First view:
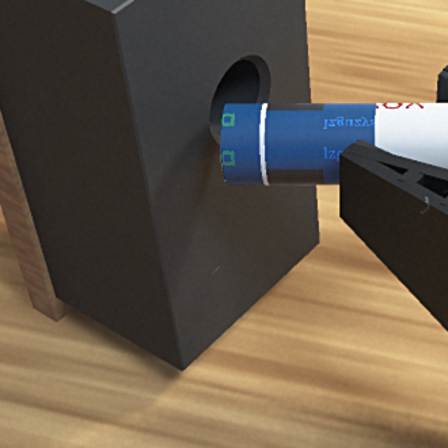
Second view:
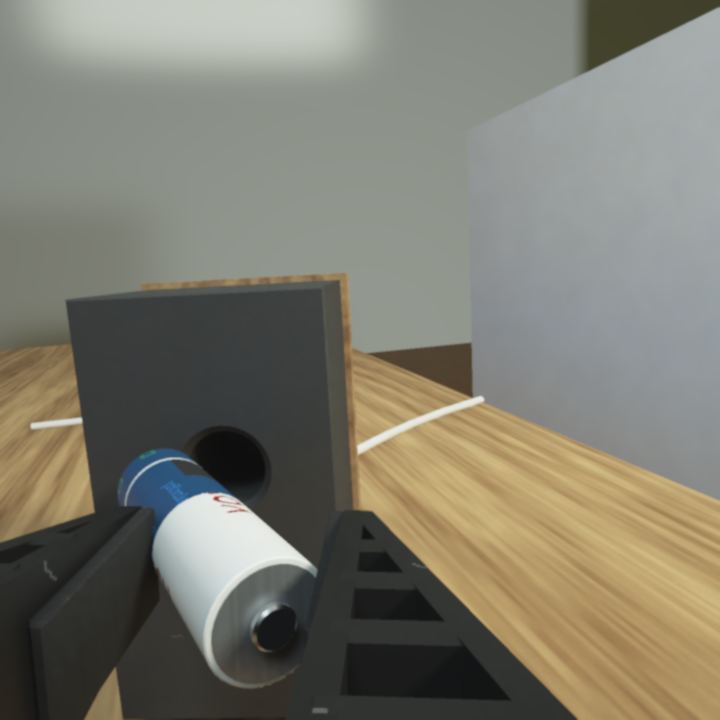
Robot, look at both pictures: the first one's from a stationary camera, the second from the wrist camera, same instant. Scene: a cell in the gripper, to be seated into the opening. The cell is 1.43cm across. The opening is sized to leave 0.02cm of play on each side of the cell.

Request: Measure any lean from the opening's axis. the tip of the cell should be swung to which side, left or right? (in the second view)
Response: right

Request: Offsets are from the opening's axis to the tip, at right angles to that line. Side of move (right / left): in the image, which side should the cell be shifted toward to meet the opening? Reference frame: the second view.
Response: Right

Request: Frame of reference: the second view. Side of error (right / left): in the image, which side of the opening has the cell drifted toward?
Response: Left

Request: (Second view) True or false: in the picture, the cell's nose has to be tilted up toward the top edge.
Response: True

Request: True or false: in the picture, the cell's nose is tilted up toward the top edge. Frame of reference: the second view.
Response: False

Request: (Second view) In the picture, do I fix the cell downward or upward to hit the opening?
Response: Fix it upward in the picture.

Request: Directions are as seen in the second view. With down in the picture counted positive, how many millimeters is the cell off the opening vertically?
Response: 1.3 mm

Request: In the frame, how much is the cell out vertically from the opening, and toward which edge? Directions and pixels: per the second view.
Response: 1.3 mm, toward the bottom edge
